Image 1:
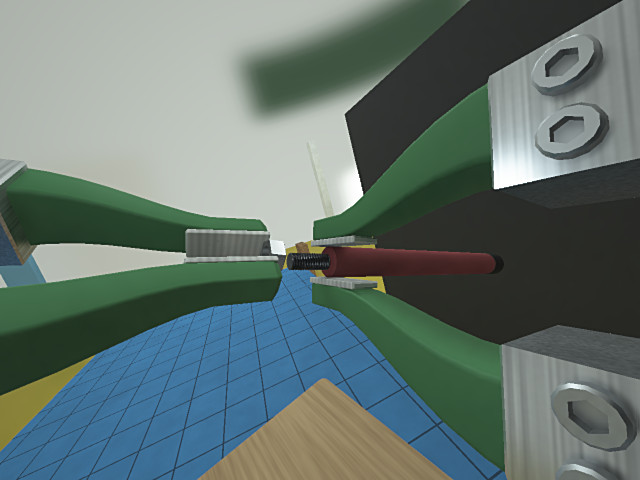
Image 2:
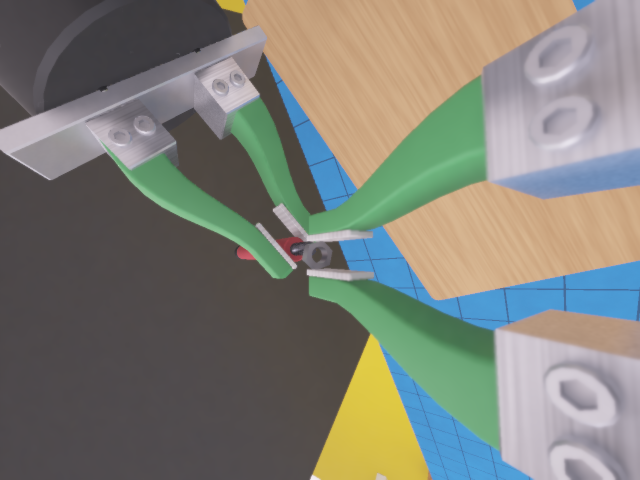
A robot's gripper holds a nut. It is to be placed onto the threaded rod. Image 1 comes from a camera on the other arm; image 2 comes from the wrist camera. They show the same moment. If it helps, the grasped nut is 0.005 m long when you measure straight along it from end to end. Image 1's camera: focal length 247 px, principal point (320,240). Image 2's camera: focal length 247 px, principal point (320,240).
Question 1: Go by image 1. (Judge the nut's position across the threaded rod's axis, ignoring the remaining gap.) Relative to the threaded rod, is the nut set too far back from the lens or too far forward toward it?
Too far back from the lens, 2.3 mm.
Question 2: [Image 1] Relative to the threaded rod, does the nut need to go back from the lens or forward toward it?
Forward toward the lens, 2.3 mm.
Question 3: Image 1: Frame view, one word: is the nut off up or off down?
up
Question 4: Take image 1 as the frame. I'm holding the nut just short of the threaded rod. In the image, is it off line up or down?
up
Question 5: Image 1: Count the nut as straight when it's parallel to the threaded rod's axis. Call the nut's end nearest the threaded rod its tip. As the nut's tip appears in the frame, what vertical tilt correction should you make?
Tip tilted up
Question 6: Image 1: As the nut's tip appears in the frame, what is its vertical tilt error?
Tip tilted down
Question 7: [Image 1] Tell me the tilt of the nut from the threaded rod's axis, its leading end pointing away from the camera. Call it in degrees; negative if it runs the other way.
4
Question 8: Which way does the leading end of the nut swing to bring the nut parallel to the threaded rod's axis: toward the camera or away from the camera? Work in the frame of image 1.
Toward
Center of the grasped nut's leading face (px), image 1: (279,256)
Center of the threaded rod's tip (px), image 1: (289,261)
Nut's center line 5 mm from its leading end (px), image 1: (265,255)
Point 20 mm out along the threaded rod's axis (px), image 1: (225,260)
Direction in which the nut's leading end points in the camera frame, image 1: [0.84, 0.14, 0.53]
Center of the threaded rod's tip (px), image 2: (310,248)
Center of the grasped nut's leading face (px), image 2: (314,255)
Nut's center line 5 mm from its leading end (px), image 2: (319,255)
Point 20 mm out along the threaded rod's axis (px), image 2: (338,246)
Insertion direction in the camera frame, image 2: [-0.50, 0.06, 0.87]
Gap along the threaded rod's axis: 2.6 mm
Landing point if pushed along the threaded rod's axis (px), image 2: (311,255)
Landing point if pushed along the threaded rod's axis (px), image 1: (287,257)
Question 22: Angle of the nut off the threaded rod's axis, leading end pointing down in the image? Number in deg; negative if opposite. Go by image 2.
0
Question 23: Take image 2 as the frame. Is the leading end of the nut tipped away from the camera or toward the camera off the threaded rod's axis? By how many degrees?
Away, 6°
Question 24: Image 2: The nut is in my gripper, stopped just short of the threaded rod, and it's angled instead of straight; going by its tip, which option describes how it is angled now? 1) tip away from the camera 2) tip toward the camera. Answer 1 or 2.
1
